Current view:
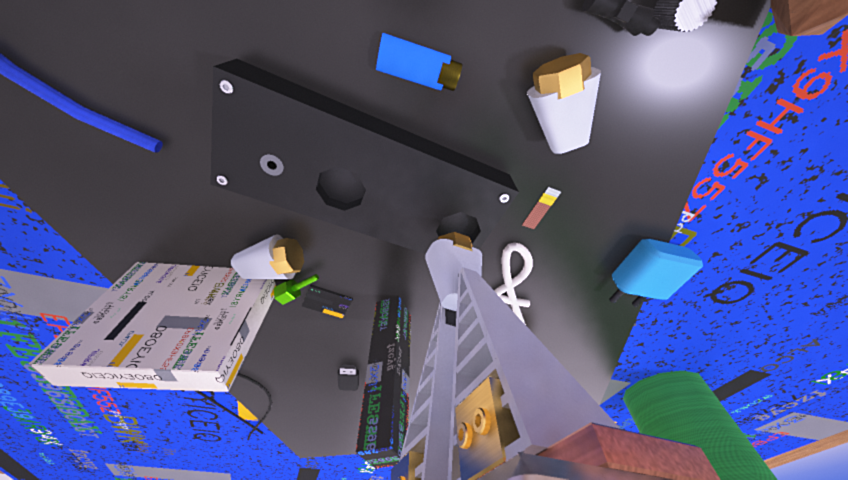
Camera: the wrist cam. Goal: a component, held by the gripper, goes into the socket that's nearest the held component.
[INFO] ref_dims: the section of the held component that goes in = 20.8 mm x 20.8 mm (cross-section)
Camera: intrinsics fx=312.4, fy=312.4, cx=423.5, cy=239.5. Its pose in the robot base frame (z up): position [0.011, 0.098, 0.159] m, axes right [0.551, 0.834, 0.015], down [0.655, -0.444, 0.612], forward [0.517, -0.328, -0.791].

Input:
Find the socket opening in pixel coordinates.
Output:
(458, 231)

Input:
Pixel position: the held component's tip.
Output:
(452, 247)

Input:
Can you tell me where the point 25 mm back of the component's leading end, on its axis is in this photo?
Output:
(457, 282)

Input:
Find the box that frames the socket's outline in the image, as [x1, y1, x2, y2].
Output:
[436, 212, 480, 247]

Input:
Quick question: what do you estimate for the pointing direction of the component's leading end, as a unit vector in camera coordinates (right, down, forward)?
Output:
[-0.03, -0.64, 0.77]

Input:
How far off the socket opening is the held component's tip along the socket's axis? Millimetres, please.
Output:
10 mm

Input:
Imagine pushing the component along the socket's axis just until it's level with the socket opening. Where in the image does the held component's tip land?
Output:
(450, 236)

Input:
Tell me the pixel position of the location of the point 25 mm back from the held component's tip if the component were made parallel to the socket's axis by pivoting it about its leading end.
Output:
(457, 281)

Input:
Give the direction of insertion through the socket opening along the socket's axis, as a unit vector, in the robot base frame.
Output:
[0.00, 0.00, -1.00]

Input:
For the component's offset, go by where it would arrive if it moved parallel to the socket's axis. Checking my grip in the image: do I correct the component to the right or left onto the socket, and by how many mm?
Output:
Right, 5 mm

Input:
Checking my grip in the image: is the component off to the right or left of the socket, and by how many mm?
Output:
Left, 5 mm

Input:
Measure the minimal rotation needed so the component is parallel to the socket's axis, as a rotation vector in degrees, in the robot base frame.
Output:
[0, -2, 0]

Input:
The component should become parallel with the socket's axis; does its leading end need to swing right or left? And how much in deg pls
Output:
0°

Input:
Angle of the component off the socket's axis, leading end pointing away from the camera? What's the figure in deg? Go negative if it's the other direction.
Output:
-2

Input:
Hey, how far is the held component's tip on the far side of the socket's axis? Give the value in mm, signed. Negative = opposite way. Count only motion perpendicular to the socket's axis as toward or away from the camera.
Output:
3

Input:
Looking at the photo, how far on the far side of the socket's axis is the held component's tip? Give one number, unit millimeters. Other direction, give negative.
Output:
3

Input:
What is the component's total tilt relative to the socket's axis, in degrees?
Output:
2°
